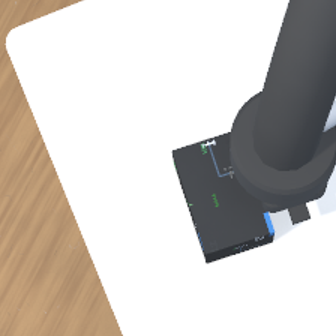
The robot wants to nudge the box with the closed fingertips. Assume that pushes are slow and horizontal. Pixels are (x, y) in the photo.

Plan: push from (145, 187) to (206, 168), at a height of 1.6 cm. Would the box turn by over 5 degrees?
Yes.

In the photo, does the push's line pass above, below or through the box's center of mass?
Above it

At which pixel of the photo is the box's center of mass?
(223, 197)

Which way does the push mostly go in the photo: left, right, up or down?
right
